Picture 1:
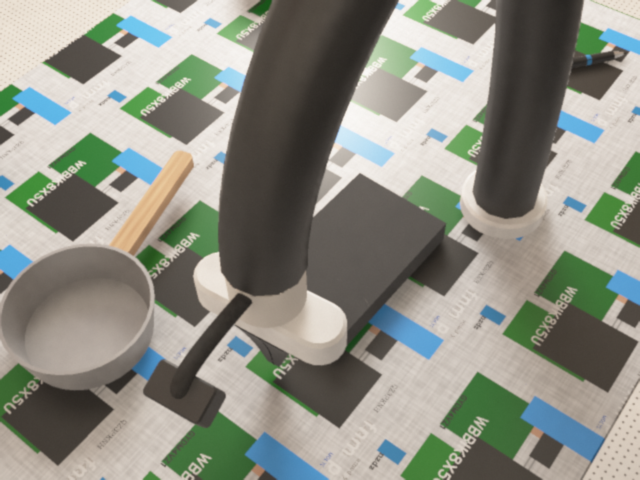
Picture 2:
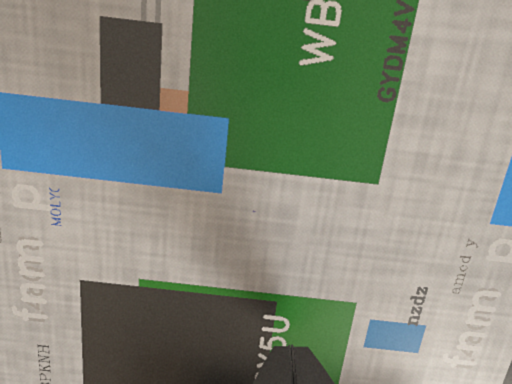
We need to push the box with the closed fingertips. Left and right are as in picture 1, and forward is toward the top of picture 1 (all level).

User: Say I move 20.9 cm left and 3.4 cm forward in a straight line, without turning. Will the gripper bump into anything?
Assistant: Yes.
